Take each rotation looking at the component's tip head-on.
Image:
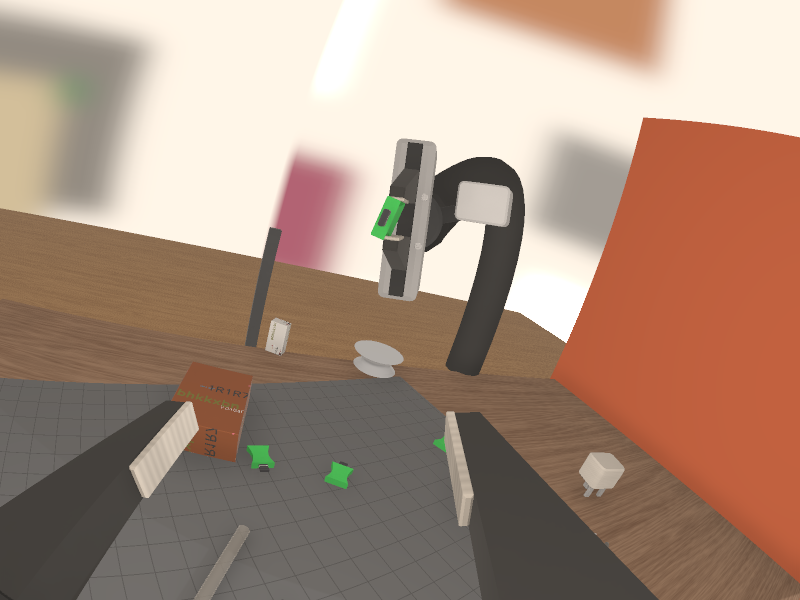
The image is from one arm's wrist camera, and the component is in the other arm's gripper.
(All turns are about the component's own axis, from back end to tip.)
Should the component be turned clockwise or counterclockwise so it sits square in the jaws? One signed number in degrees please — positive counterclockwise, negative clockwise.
17
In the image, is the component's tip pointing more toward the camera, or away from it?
Toward
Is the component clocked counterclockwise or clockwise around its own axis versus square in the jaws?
Clockwise
